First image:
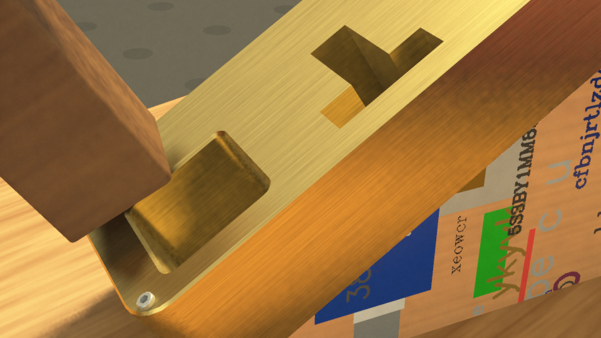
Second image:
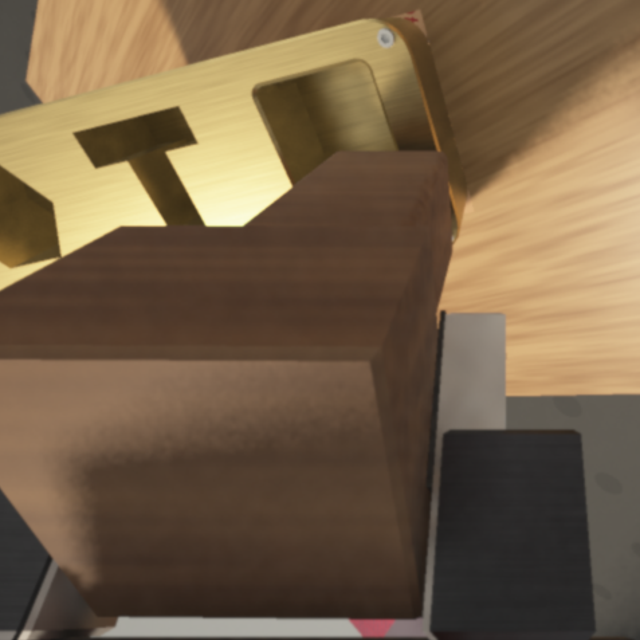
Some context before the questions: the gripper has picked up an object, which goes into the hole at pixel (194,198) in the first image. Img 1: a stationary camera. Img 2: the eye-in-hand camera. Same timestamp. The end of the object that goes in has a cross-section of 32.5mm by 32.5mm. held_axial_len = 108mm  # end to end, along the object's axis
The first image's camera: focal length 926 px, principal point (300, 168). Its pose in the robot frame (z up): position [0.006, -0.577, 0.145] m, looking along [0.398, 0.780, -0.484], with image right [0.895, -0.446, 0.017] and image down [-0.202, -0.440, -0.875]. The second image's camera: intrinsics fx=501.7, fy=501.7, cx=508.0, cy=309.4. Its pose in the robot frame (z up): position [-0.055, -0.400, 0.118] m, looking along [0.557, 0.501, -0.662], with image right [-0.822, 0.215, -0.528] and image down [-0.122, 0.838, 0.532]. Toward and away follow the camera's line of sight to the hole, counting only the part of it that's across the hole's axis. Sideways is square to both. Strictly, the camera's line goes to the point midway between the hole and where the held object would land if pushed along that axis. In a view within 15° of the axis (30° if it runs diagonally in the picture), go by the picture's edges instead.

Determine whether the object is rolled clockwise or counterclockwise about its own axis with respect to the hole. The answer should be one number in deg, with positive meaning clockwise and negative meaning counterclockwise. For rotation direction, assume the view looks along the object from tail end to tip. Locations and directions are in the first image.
12
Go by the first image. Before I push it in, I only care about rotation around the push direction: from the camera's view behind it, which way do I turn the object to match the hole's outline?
Counterclockwise
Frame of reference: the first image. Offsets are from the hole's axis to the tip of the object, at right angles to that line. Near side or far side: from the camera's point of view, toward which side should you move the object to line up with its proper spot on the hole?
Near side
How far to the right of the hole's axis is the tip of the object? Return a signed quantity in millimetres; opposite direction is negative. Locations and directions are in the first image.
-11.9
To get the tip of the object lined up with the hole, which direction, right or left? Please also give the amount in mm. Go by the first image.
11.9 mm right
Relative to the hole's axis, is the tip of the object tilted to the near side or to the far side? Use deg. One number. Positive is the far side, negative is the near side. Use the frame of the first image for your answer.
1
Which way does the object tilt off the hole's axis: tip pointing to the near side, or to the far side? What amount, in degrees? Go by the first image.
1° to the far side
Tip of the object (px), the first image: (113, 176)
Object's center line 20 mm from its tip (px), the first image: (68, 129)
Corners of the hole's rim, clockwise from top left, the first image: (124, 209), (219, 130), (270, 185), (165, 274)
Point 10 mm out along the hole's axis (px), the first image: (172, 174)
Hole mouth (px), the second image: (331, 136)
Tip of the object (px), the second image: (396, 206)
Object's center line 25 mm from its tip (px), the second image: (376, 238)
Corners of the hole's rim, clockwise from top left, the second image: (251, 88), (365, 59), (404, 179), (302, 202)
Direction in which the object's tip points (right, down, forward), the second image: [0.01, -0.51, 0.86]
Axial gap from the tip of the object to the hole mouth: 6.8 mm
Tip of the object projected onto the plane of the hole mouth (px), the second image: (400, 199)
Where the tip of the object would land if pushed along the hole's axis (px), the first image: (128, 192)
